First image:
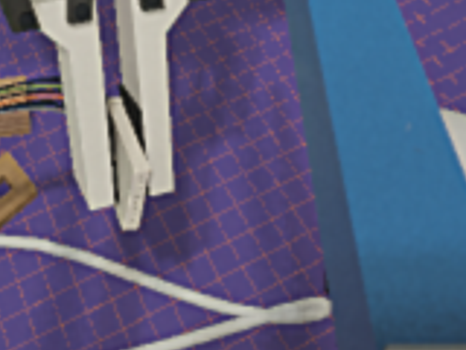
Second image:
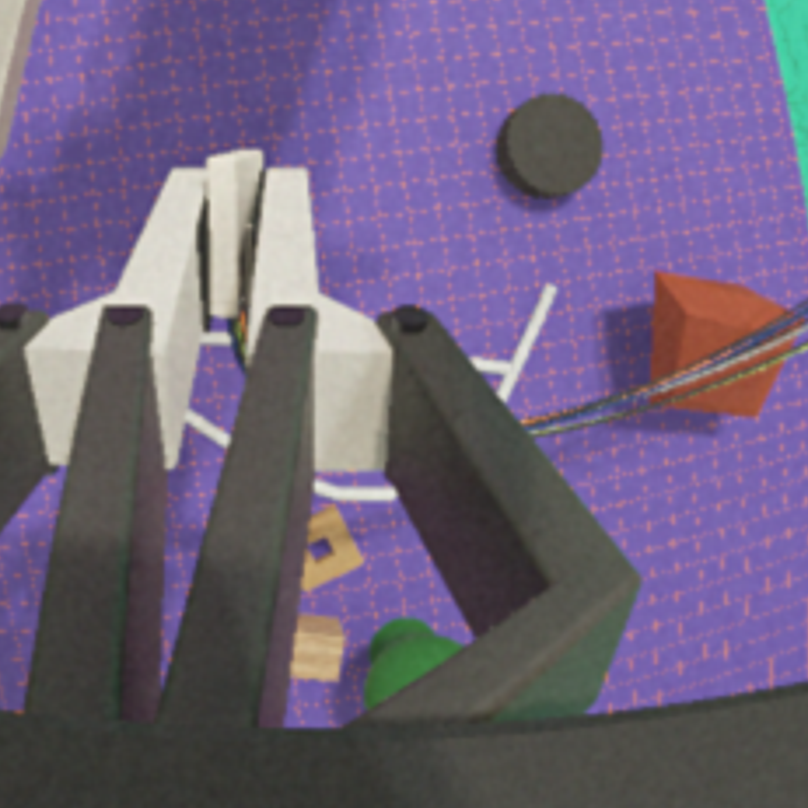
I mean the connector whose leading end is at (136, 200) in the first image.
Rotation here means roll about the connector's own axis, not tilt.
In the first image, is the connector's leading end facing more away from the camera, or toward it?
Toward
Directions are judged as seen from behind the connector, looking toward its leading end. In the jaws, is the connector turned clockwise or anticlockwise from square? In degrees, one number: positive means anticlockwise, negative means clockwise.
10
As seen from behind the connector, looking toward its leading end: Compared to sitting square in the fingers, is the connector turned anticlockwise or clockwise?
Anticlockwise
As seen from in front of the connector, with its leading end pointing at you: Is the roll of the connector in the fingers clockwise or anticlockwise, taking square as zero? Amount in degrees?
Clockwise, 10 degrees
